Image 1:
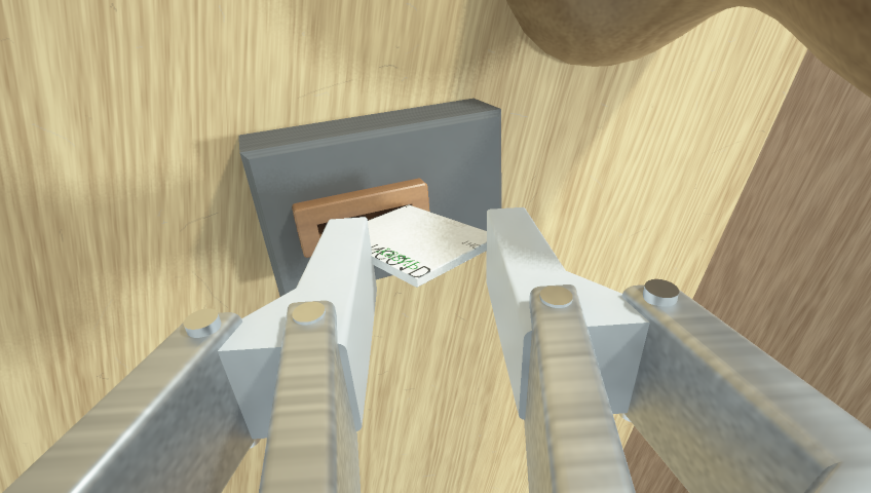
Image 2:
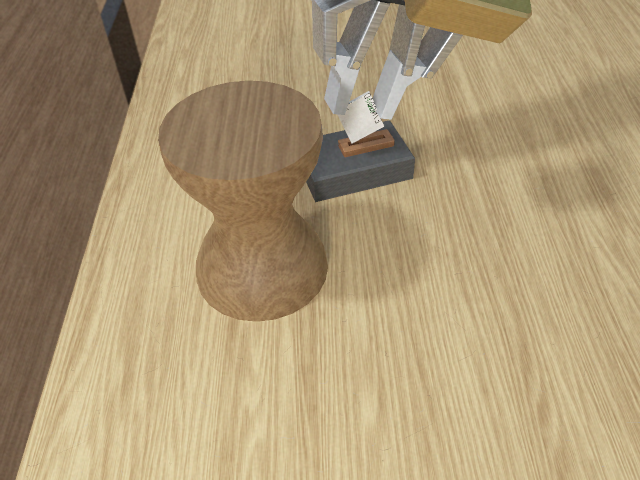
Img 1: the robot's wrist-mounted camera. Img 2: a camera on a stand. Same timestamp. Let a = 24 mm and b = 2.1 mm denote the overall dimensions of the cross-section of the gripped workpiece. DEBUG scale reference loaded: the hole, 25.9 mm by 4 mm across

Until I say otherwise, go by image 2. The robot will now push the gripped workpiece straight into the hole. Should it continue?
No. Tilt the gripped workpiece's tail end 18 degrees to the right and 11 degrees away from the viewer, pivoting on its leading end. Shift the gripped workpiece 0.7 mm to the left and 1.8 mm away from the viewer. Then slide it straight in.
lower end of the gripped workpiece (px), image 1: (372, 222)
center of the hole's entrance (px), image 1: (367, 220)
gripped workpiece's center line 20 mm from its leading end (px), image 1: (423, 244)
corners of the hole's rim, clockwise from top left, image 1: (316, 224), (412, 203), (413, 216), (319, 238)
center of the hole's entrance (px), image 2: (366, 140)
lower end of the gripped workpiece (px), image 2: (367, 134)
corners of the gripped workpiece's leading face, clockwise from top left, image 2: (350, 141), (383, 124), (384, 126), (351, 143)
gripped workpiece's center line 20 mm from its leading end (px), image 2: (358, 113)
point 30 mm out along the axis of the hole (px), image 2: (367, 102)
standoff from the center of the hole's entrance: 6.2 mm
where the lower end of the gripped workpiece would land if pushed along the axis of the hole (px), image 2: (367, 141)
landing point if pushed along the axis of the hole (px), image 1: (366, 213)
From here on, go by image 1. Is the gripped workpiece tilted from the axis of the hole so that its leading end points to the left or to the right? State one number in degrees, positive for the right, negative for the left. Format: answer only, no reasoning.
-21
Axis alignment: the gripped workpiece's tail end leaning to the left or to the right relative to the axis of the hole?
right
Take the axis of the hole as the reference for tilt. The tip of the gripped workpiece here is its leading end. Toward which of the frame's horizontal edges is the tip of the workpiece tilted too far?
Toward the bottom edge
